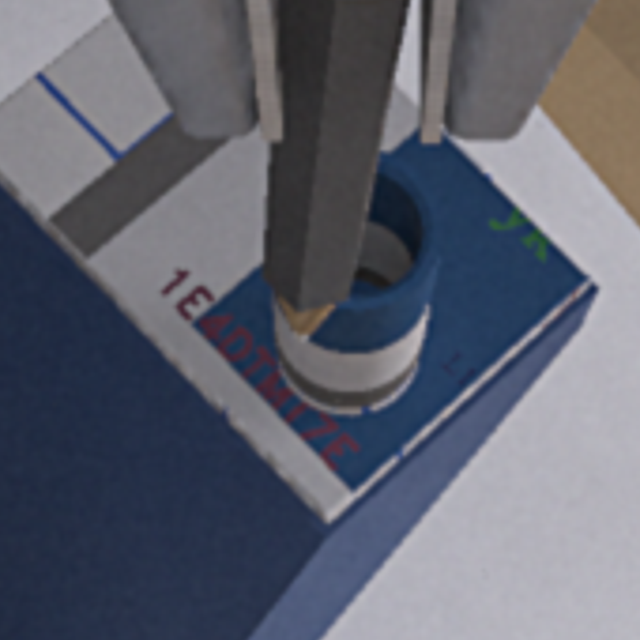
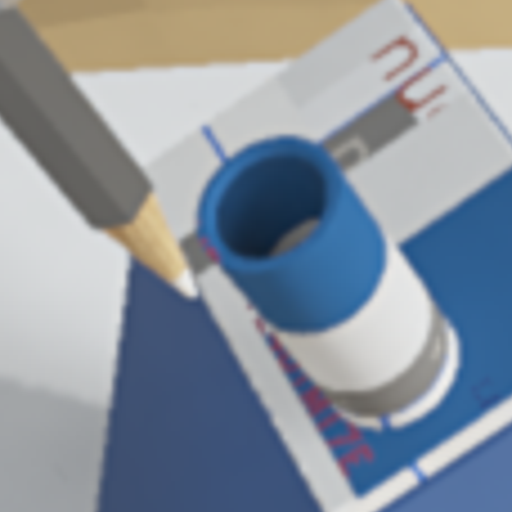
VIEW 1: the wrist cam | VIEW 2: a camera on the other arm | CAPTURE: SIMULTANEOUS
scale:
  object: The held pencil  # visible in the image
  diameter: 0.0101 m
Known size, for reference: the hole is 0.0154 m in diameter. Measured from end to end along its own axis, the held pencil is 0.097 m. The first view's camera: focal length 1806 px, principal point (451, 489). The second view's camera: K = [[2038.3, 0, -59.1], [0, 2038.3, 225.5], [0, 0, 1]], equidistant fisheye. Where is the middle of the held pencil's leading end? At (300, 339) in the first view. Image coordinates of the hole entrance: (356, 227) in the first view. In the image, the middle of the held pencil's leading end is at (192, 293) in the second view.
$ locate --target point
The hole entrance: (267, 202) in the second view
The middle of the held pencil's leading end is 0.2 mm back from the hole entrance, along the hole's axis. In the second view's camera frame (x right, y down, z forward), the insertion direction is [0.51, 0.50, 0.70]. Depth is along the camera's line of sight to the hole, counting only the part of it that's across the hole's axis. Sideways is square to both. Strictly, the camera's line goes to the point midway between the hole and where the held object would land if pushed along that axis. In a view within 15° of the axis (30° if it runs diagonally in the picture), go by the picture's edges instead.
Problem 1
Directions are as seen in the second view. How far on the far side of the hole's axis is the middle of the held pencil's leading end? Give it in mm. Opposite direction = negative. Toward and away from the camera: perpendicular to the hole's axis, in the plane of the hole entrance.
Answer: -4
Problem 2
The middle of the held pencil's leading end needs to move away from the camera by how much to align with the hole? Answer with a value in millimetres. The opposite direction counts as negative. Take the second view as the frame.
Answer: 4
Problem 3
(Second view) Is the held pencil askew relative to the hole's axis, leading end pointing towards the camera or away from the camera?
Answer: away
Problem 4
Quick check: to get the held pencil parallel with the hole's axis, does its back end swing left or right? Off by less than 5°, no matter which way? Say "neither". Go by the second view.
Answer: neither
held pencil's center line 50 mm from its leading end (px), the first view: (324, 161)
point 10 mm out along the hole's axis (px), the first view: (359, 194)
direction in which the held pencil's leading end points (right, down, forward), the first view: [-0.12, 0.23, 0.97]
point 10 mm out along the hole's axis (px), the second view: (235, 160)
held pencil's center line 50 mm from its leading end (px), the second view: (12, 69)
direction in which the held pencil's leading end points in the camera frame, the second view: [0.47, 0.50, 0.72]
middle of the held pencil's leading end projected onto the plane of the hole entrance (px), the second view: (193, 294)
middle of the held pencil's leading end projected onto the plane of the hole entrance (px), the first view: (300, 339)
